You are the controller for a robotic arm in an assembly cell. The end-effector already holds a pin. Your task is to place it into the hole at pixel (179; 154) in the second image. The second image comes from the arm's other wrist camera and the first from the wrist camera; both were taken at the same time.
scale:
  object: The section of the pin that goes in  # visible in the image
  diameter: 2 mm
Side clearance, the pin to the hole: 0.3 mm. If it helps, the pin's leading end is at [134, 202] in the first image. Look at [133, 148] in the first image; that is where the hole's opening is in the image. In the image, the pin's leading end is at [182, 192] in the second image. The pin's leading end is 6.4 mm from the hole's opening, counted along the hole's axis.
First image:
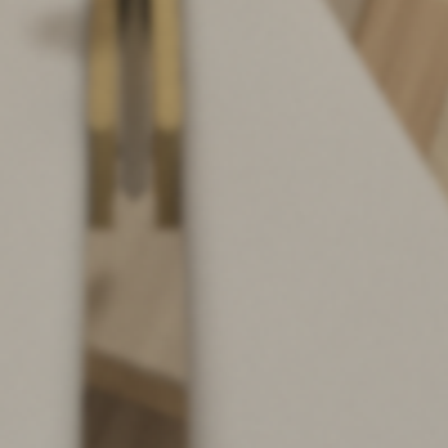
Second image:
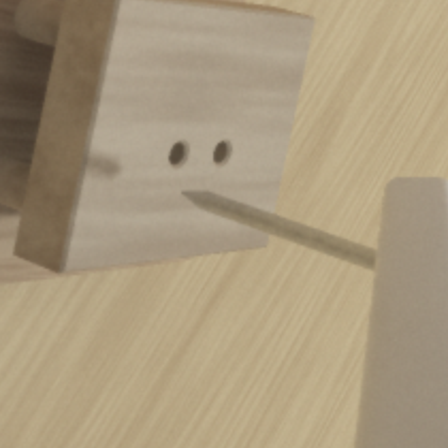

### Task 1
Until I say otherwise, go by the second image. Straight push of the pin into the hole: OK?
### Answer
No. Shift the pin 3.7 mm up in the image and 5.4 mm farther from the camera. Then push it straight in.
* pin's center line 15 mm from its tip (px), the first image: [134, 110]
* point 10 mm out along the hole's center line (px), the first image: [133, 89]
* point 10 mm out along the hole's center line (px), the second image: [249, 177]
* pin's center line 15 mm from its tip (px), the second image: [295, 232]
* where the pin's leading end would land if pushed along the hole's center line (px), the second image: [137, 176]
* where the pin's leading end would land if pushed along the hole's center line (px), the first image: [134, 236]

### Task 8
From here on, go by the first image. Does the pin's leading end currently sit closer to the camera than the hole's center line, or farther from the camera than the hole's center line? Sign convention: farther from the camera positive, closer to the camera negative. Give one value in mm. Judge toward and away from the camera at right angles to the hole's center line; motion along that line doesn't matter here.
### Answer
-6.6

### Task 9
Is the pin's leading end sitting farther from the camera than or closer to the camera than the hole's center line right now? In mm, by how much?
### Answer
6.6 mm closer
